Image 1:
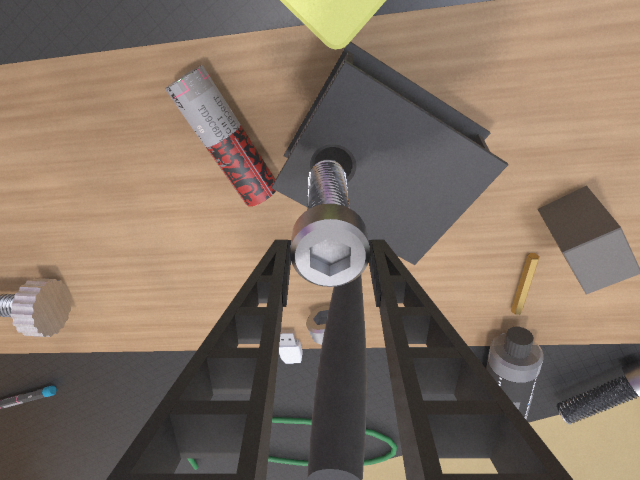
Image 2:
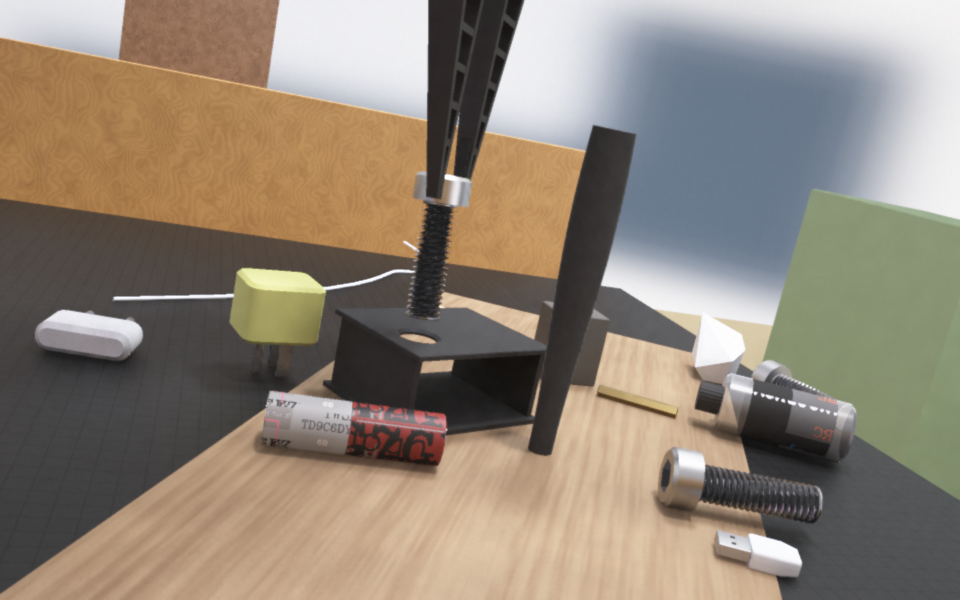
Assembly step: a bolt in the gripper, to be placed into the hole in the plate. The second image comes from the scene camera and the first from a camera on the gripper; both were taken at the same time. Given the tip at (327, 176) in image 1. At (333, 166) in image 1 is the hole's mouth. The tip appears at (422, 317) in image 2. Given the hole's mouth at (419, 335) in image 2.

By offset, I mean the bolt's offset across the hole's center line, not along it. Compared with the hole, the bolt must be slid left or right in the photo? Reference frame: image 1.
Right
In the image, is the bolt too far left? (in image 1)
Yes
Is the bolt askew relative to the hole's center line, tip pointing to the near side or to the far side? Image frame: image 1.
Far side
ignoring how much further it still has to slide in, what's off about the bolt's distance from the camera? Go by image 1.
it's too far
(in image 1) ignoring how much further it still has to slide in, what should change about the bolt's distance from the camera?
make it closer
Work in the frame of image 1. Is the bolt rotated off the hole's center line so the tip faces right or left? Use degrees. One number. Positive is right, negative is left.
-4.9
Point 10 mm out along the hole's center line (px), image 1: (331, 176)
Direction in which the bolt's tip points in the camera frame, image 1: [0.00, -0.51, 0.86]
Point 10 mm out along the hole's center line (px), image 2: (423, 314)
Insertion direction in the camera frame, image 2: [-0.20, 0.95, 0.22]
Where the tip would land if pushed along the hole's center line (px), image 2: (418, 336)
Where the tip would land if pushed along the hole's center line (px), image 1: (329, 167)
